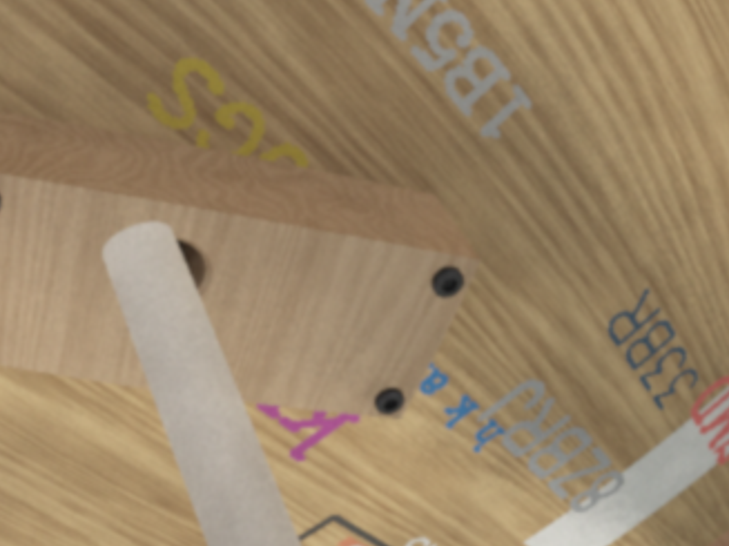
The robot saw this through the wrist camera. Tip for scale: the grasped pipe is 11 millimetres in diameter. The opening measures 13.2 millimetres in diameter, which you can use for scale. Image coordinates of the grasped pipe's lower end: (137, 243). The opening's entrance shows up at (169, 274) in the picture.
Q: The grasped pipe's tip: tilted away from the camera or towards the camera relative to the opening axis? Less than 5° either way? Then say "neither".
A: Towards
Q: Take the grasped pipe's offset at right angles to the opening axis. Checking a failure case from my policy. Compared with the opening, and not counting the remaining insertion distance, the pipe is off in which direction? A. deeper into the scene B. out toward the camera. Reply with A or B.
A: B
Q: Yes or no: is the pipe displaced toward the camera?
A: Yes
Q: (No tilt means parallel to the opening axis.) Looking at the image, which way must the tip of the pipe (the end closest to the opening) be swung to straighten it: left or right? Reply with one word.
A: right
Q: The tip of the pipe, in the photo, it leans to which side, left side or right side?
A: left
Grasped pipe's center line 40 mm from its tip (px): (236, 498)
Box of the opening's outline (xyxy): [133, 242, 206, 304]
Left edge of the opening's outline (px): (133, 275)
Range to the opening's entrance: 13.3 cm
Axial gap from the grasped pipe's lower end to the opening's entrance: 17.0 mm
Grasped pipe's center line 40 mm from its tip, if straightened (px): (135, 439)
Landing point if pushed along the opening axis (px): (138, 192)
